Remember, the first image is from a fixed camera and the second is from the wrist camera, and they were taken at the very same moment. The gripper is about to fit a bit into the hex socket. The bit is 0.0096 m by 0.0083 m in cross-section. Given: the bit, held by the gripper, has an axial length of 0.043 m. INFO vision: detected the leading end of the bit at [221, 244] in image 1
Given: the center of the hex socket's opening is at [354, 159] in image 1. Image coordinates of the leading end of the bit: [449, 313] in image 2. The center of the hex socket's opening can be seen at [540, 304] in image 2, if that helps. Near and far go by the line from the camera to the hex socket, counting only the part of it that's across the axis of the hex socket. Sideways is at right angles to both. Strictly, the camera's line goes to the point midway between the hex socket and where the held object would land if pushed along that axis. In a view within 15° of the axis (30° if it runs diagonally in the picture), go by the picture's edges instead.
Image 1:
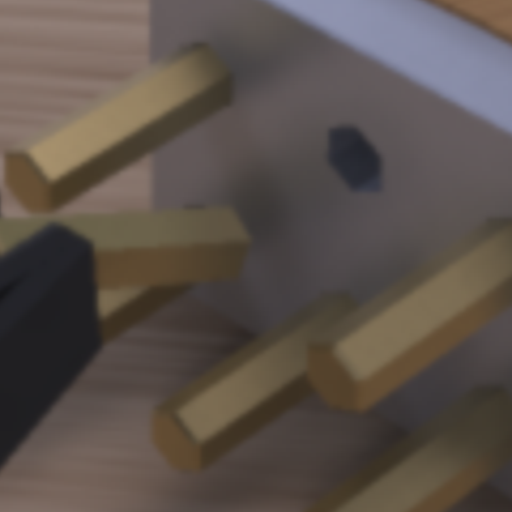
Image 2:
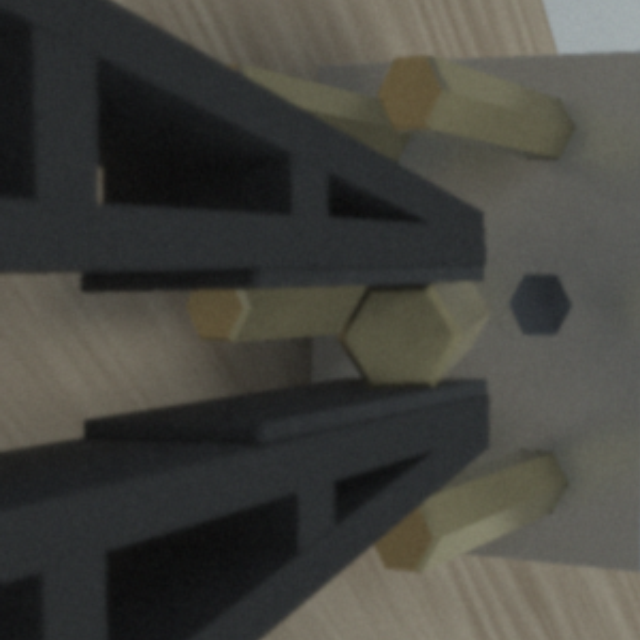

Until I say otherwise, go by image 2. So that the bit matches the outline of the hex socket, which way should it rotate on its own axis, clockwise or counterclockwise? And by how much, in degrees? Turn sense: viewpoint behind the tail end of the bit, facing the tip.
2° clockwise

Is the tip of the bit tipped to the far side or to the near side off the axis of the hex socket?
Far side

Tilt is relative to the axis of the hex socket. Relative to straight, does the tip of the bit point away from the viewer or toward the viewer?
away

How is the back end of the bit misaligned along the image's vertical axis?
Tilted down

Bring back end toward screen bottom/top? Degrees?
Toward screen top, 2°

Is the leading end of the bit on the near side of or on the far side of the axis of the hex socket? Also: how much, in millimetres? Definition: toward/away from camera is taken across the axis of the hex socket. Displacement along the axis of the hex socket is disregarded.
0 mm
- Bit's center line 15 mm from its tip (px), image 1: [139, 249]
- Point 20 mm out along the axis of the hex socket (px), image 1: [239, 233]
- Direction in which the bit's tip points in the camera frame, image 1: [0.68, -0.03, 0.73]
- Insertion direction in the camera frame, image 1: [0.74, -0.45, 0.50]
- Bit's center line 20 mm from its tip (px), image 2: [431, 322]
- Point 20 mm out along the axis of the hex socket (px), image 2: [461, 309]
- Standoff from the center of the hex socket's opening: 23 mm
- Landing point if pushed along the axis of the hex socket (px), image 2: [543, 307]
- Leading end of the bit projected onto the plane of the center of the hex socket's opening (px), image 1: [357, 157]
